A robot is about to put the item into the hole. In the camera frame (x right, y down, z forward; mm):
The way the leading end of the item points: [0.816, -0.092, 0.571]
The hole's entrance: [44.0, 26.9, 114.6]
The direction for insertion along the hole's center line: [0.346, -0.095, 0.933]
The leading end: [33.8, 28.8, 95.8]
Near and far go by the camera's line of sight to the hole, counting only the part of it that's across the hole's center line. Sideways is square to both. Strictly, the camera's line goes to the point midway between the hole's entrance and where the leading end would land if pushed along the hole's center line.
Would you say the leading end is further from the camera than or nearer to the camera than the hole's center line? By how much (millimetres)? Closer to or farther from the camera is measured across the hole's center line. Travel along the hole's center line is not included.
nearer, 0.1 mm
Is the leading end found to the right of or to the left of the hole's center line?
left
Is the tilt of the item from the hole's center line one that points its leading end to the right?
yes
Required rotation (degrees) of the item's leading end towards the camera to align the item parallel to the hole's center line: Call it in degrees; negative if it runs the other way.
-1
